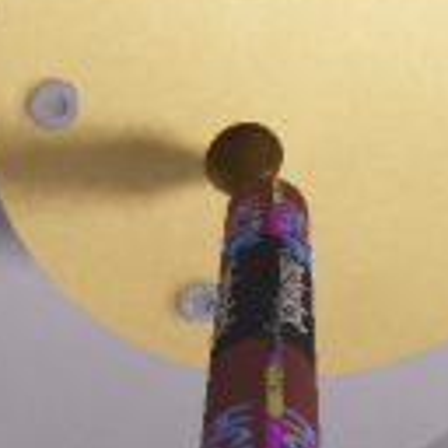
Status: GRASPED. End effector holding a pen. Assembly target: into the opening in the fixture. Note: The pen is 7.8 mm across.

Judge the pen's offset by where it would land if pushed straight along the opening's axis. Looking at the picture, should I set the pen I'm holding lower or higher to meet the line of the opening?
higher
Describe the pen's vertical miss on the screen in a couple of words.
Too far down
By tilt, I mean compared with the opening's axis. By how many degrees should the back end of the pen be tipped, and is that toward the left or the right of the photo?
16°, toward the right.
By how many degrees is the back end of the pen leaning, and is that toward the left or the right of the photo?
16°, toward the left.
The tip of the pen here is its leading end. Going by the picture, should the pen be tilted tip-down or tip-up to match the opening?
tip-up
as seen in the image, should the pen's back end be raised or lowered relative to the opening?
it should be lowered.
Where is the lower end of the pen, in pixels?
(268, 173)
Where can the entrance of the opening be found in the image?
(243, 159)
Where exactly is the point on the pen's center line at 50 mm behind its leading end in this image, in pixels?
(263, 334)
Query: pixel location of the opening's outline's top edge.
(243, 122)
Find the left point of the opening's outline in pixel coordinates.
(204, 164)
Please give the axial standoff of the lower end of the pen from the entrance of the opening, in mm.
1.2 mm
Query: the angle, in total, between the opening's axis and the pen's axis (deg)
19°
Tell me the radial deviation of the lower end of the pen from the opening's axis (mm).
2.6 mm
